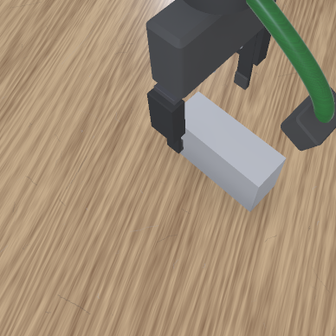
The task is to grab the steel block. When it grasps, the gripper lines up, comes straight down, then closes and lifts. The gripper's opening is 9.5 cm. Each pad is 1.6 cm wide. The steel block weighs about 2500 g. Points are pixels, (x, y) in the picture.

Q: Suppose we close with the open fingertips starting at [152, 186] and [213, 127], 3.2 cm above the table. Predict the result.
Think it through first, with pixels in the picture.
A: Way in: a finger hits the steel block at [211, 105].
Answer: A finger hits the steel block on the way in.
